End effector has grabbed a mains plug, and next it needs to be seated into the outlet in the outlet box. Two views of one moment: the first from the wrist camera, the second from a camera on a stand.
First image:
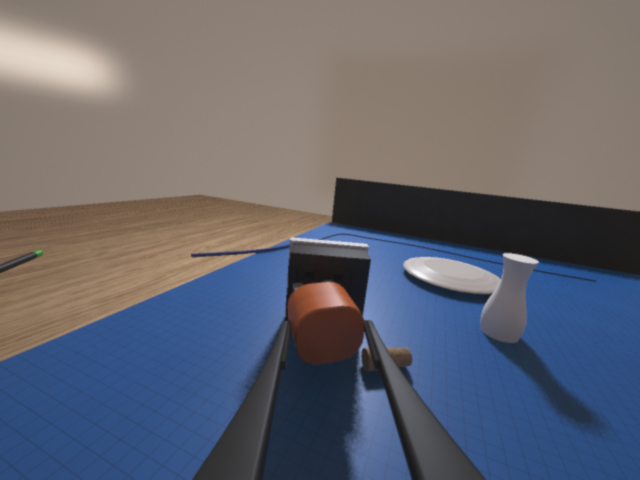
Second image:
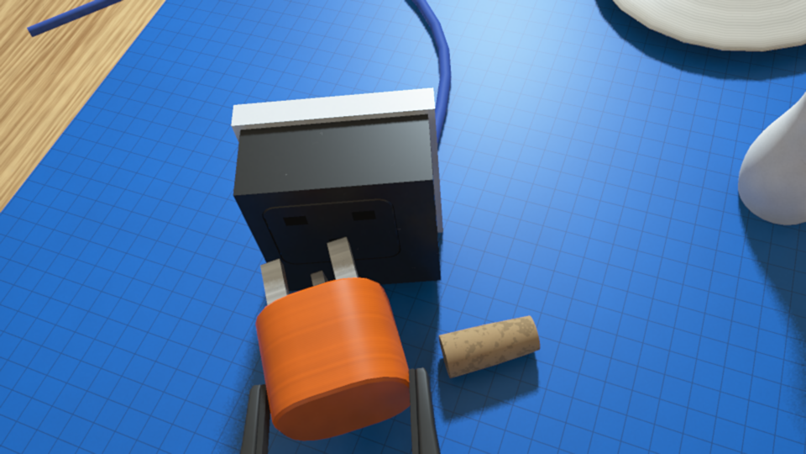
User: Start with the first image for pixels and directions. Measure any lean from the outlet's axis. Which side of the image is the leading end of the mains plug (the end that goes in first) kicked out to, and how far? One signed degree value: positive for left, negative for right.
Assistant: 13°

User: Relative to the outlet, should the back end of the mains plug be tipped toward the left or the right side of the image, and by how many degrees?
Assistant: Toward the left side, 13 degrees

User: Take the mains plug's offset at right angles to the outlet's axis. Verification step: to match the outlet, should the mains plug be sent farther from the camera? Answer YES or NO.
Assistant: NO

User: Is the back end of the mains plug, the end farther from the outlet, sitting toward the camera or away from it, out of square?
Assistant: Away from it

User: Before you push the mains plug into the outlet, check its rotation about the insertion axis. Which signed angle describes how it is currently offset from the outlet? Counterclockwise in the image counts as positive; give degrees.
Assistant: +5°

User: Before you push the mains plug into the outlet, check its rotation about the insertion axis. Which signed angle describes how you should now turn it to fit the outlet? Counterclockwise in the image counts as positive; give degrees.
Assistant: -5°

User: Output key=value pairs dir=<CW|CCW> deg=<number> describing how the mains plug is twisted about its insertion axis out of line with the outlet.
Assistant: dir=CCW deg=5

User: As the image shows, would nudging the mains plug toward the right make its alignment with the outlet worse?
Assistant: No
